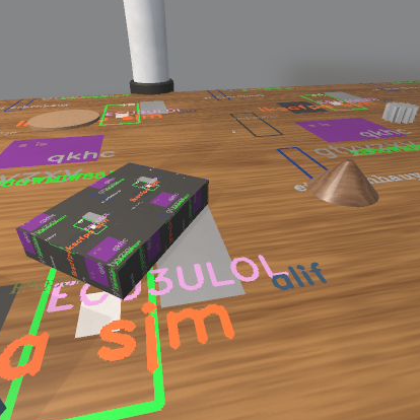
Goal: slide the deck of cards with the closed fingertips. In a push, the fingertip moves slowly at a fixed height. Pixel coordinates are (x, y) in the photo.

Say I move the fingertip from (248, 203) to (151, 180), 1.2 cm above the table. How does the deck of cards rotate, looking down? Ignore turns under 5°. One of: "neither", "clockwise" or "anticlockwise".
anticlockwise
